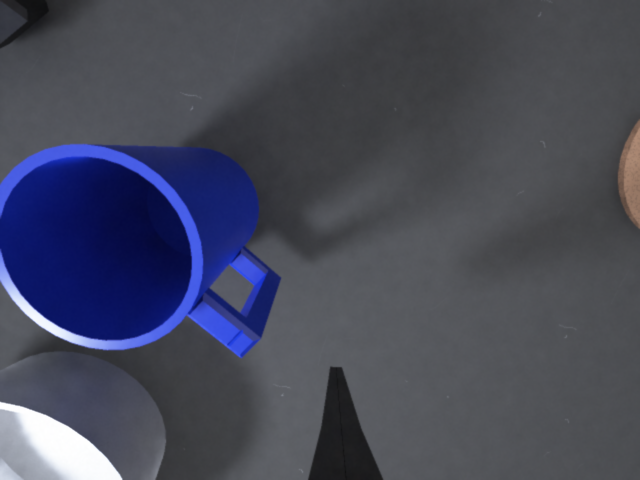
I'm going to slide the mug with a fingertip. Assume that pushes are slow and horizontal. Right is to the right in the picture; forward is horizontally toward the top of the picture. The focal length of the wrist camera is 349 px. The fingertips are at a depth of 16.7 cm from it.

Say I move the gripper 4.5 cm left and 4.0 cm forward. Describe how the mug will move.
It slides along with almost no turn.

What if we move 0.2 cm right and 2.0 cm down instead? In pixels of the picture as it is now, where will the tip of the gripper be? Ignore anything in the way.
(337, 355)

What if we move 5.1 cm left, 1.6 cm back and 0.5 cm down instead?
(233, 398)

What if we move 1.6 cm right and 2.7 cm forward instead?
(370, 326)

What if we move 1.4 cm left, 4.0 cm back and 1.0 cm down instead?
(308, 432)

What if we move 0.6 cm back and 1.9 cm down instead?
(334, 366)

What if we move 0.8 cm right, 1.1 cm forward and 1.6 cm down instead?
(349, 340)

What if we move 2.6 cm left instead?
(280, 377)
